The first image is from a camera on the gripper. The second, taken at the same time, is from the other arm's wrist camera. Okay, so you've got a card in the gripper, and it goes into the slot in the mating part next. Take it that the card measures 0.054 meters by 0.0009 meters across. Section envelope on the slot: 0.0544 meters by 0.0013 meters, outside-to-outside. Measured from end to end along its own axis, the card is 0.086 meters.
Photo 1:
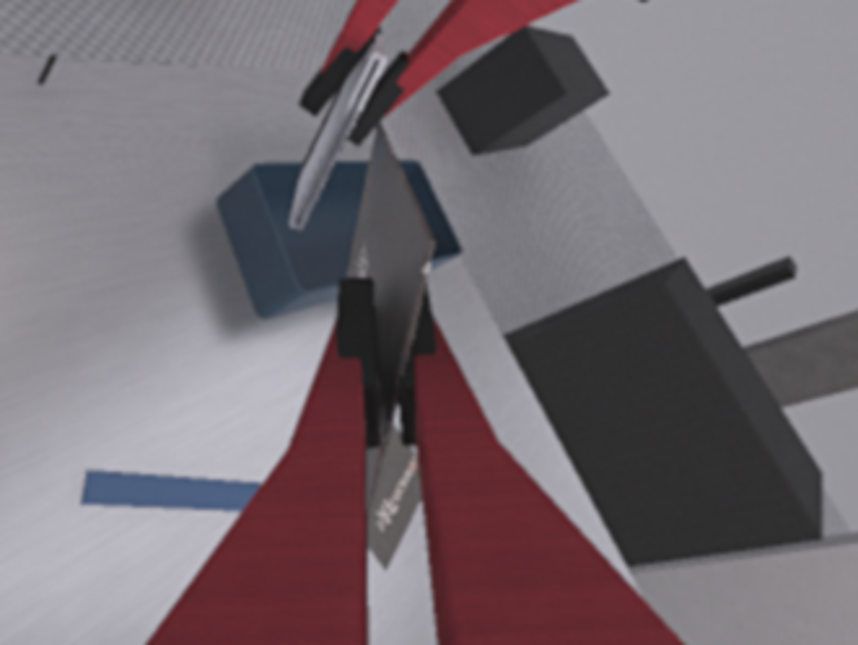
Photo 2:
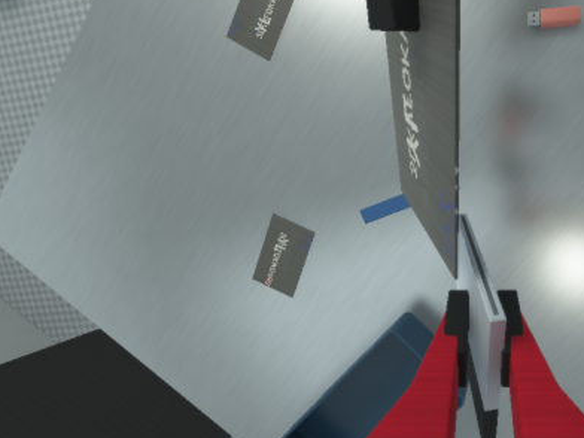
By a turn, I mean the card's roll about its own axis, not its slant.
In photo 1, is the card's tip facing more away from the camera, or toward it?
away
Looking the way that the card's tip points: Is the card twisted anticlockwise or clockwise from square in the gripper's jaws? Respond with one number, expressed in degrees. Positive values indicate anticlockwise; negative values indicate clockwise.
-13
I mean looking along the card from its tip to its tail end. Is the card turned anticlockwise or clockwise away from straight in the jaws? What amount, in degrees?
anticlockwise, 13°
